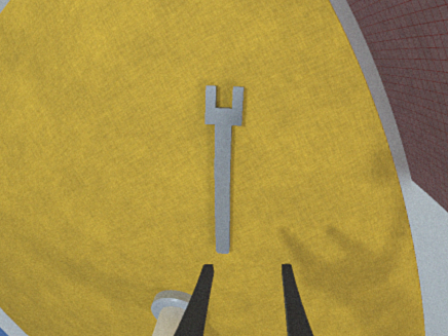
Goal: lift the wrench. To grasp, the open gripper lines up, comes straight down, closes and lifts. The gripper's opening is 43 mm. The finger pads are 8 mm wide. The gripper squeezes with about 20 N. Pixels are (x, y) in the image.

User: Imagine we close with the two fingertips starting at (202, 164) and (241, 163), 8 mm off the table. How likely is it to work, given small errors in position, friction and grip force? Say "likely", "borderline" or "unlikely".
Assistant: borderline
